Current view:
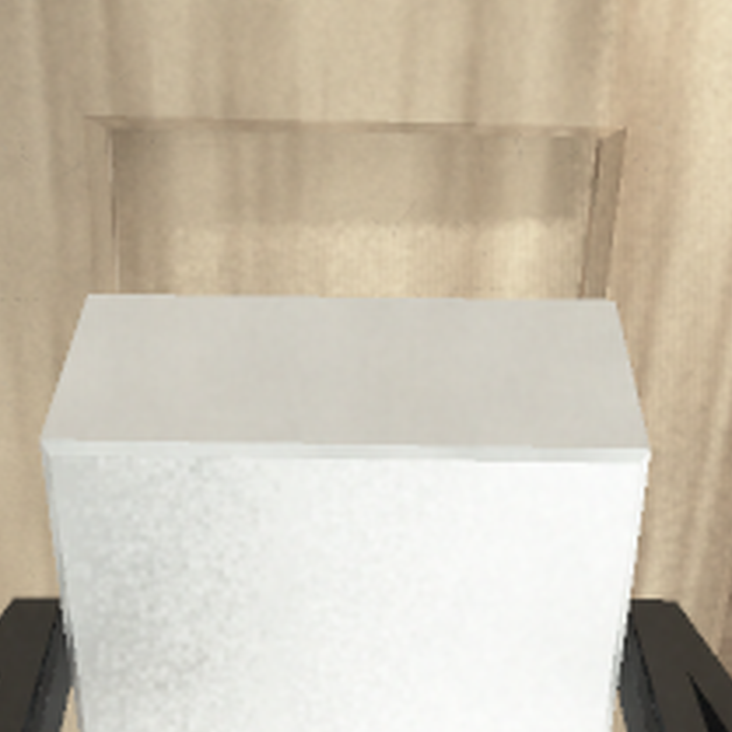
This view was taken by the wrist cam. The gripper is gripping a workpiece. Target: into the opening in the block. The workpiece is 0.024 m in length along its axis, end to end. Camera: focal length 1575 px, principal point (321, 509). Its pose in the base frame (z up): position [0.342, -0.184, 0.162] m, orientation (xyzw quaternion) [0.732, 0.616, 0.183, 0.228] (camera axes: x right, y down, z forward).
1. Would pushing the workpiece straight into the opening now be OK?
Yes. It's lined up and straight, so guide it straight in.
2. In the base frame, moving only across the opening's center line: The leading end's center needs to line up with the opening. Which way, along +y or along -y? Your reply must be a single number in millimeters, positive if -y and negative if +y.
0
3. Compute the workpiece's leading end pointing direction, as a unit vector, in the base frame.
[-0.03, 0.03, -1.00]
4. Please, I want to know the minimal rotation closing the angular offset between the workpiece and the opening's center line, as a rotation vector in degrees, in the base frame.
[-2, -2, 0]
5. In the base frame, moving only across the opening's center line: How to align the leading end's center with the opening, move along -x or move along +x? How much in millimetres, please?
+x, 2 mm
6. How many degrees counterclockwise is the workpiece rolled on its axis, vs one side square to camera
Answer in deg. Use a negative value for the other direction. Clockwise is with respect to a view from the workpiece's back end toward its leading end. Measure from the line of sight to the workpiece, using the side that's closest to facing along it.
1.6
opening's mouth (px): (348, 361)
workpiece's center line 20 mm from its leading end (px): (343, 646)
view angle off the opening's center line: 28.6°
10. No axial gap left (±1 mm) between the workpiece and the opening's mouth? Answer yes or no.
no
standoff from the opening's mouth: 32 mm
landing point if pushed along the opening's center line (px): (348, 345)
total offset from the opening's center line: 2 mm
